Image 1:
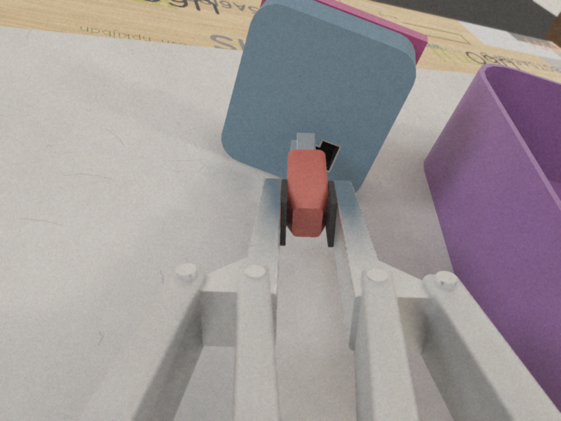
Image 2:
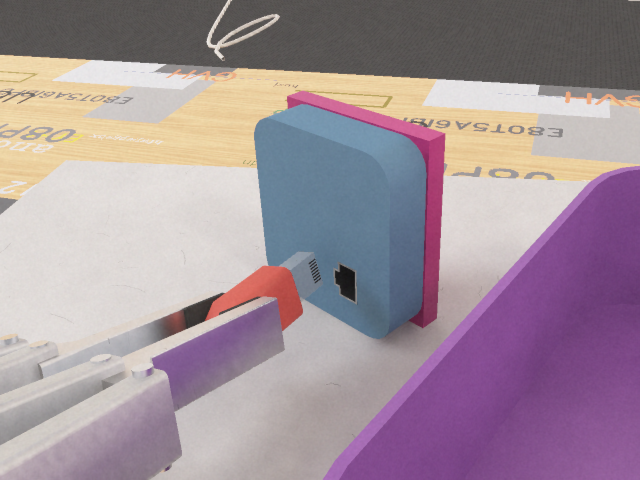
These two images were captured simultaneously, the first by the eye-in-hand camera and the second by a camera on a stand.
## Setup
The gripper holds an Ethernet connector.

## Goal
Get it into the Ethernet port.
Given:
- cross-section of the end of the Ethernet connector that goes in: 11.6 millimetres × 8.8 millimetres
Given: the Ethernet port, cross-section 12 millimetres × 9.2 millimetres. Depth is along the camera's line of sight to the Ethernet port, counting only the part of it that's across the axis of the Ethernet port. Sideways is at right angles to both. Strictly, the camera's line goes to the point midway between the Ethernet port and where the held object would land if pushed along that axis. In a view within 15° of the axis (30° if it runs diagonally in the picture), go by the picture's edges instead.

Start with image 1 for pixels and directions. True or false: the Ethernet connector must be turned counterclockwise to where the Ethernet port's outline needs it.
False
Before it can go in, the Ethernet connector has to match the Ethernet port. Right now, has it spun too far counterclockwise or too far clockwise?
counterclockwise
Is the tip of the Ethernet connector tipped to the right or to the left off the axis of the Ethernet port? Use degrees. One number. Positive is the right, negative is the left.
-10.6
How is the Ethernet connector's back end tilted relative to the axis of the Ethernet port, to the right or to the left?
Right
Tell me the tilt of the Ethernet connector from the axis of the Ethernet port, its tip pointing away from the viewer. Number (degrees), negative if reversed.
-1.0
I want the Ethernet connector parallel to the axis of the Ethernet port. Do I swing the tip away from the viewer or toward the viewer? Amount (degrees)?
1.0 degrees away
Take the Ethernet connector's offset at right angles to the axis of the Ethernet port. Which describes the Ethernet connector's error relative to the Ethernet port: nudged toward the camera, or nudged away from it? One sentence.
It's nudged toward the camera.
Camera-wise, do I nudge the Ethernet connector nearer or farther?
farther
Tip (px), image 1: (305, 145)
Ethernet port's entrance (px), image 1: (325, 156)
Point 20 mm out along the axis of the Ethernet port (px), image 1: (318, 184)
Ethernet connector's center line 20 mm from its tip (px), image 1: (305, 177)
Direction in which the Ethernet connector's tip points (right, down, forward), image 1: [0.03, -0.65, 0.76]
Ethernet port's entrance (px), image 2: (347, 283)
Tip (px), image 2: (311, 267)
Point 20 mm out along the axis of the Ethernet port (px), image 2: (302, 310)
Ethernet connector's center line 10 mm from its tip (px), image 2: (292, 282)
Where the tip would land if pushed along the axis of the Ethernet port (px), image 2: (326, 258)
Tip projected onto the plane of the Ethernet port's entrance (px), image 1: (308, 136)
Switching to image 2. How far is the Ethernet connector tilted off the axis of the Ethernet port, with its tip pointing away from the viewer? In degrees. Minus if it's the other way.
7.9
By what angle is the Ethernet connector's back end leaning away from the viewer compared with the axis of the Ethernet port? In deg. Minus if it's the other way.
-7.9
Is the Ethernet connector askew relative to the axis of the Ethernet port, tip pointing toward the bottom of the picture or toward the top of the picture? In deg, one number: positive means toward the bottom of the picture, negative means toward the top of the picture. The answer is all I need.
-7.1
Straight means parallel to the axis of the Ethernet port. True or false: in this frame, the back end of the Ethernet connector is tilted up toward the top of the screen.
False
